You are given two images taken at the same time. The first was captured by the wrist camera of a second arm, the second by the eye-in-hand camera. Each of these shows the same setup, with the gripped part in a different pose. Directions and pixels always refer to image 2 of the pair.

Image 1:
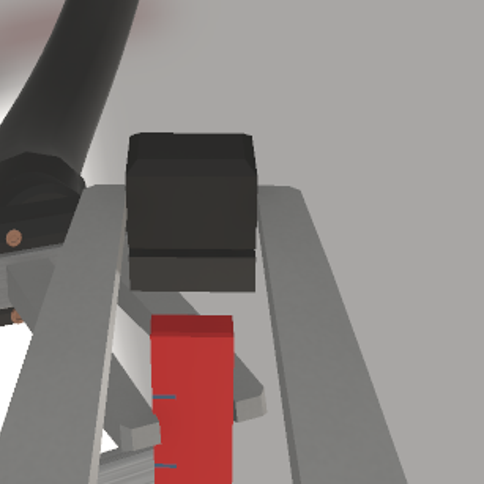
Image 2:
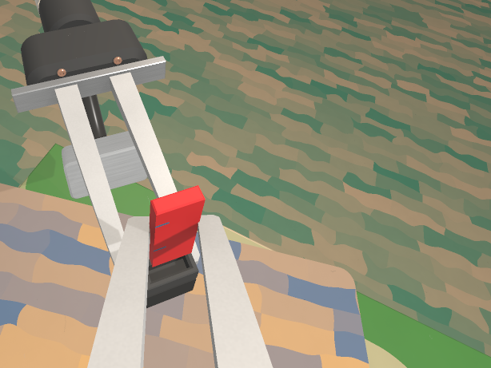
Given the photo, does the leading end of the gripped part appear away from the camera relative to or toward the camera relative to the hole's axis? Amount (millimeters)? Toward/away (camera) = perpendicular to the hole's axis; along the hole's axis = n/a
0.1 mm toward
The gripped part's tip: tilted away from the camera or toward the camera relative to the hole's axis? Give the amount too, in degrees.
0°
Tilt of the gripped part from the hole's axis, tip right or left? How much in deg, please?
0°
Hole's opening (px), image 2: (168, 266)
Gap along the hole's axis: 11.6 mm

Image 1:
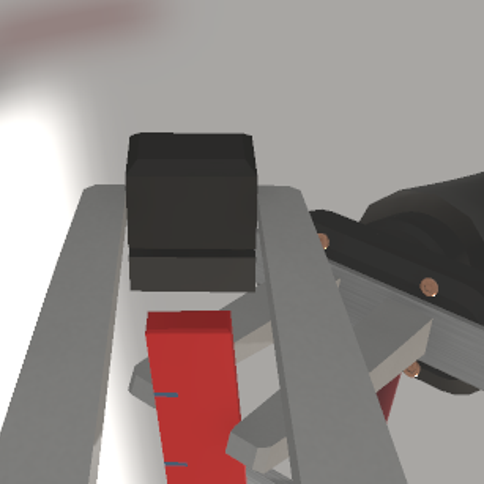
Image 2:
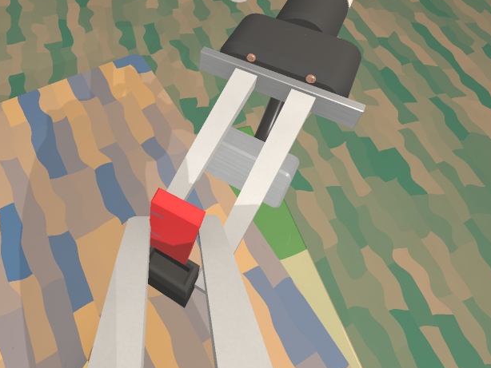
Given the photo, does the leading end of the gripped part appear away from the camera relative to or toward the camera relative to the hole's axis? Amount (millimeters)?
2.2 mm away
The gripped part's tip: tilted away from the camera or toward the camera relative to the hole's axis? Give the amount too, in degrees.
3° away
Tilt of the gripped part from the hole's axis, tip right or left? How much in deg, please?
4° left
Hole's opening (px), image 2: (168, 263)
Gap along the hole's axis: 8.6 mm

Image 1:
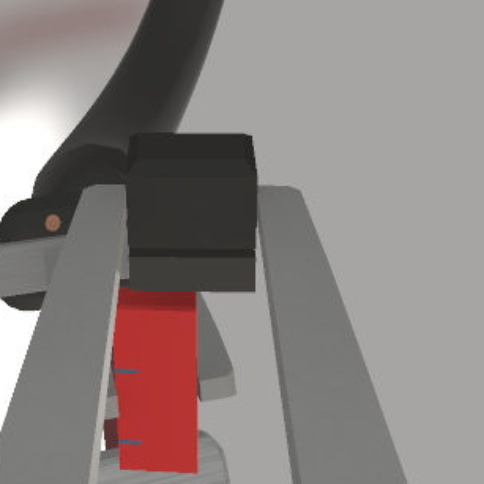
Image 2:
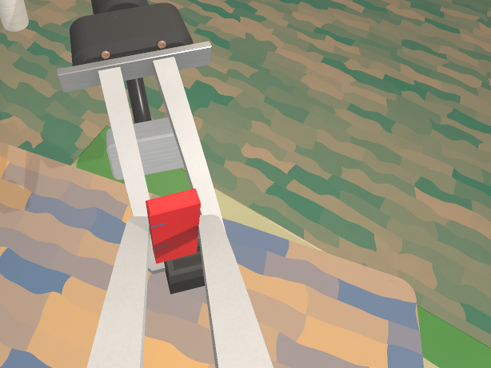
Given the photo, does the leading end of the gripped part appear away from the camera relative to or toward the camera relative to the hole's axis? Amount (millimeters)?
1.4 mm toward
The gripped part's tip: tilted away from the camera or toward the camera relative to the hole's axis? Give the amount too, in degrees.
0°
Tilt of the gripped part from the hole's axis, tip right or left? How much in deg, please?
0°
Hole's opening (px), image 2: (192, 254)
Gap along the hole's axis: 5.6 mm

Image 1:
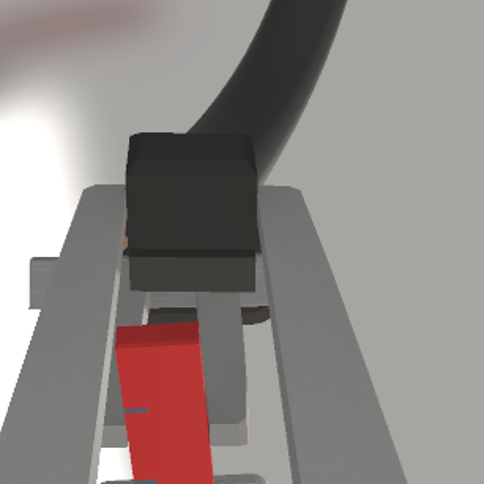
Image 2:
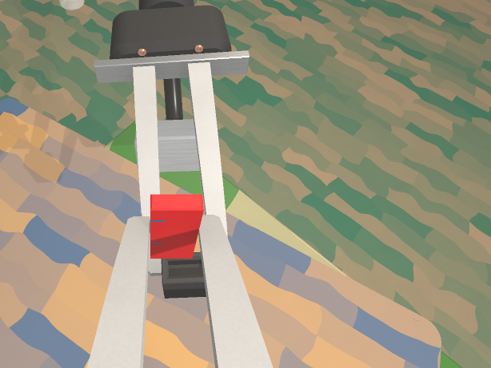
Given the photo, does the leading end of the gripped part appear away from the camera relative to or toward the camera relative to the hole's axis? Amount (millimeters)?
1.5 mm away
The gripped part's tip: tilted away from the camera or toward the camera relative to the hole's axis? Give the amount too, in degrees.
2° toward
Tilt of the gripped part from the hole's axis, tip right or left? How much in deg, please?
4° left
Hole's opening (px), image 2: (188, 267)
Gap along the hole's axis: 11.8 mm

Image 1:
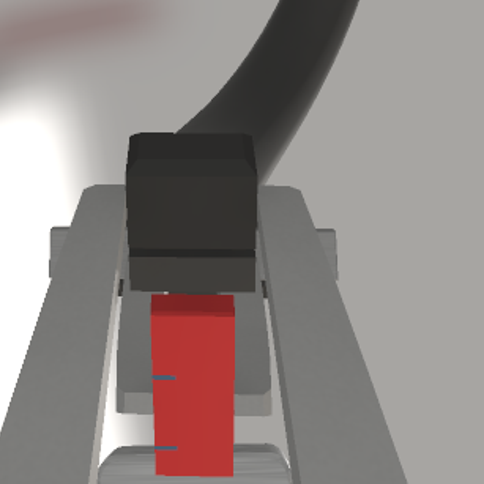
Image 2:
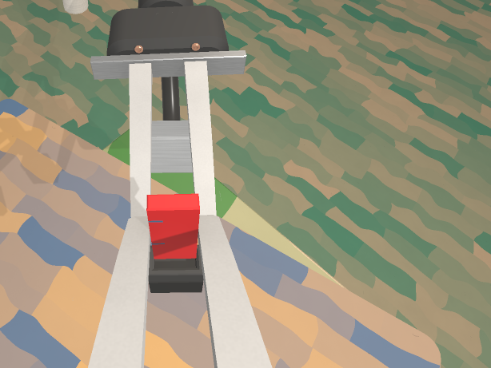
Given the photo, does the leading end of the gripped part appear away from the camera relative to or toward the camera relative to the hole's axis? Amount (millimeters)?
0.0 mm
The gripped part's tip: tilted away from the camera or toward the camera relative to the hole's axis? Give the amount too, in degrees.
0°
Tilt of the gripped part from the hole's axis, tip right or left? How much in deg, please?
0°
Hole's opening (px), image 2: (175, 259)
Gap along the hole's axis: 7.1 mm
